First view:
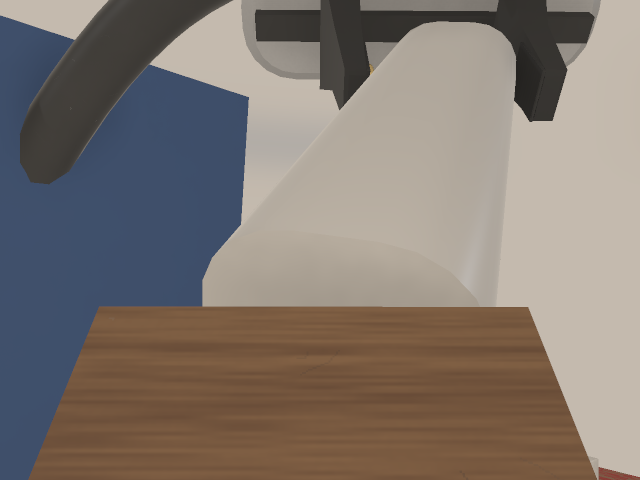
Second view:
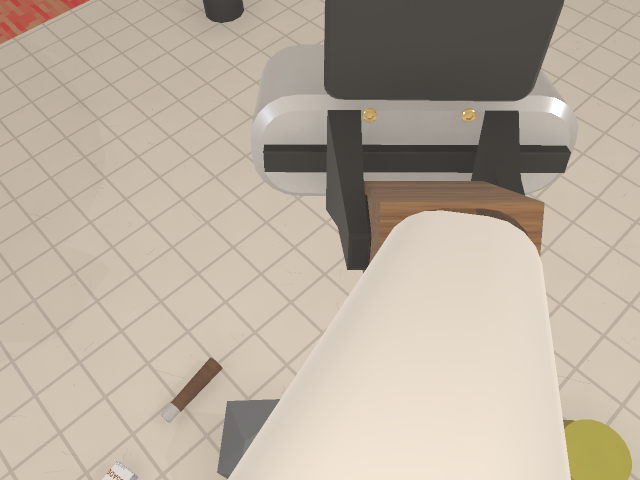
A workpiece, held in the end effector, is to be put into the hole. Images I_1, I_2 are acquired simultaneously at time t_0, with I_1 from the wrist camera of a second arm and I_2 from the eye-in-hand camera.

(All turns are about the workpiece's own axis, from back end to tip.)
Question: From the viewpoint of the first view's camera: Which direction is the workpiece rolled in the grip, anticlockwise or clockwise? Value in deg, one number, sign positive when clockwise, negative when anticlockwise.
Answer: -2
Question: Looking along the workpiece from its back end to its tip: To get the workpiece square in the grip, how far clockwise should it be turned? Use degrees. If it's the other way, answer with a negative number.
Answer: -2
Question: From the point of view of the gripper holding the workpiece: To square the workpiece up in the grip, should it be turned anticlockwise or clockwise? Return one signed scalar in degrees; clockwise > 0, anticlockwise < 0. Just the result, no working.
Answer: -2
